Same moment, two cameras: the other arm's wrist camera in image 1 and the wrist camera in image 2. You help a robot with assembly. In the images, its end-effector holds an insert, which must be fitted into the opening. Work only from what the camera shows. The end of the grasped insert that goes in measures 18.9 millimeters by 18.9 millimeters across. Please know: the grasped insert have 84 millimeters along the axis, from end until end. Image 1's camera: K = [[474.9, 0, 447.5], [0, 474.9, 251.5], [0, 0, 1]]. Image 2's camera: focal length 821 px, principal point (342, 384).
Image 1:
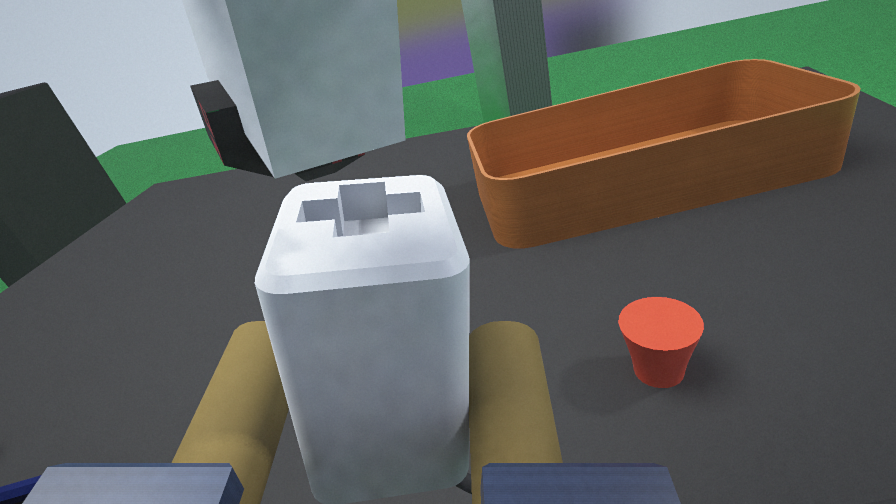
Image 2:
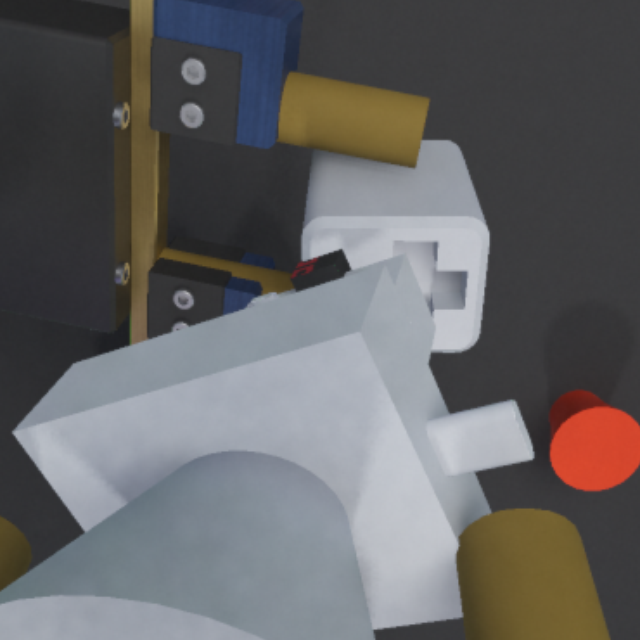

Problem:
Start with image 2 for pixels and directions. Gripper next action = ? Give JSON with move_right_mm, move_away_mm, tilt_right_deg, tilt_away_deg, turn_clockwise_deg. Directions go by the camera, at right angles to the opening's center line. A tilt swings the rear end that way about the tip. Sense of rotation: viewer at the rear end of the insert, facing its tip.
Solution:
{"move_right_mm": 11.1, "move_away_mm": 6.1, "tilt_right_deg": 11, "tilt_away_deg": 1, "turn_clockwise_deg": 24}

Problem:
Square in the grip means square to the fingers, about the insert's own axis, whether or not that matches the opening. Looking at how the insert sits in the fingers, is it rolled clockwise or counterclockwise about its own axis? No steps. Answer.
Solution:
counterclockwise
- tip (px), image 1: (307, 160)
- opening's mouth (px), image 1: (361, 206)
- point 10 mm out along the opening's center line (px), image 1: (354, 143)
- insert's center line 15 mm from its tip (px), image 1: (278, 29)
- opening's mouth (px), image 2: (413, 290)
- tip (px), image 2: (349, 295)
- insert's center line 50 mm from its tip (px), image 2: (265, 490)
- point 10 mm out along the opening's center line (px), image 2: (416, 317)
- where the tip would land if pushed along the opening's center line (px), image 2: (349, 263)
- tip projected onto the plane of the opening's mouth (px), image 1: (322, 245)
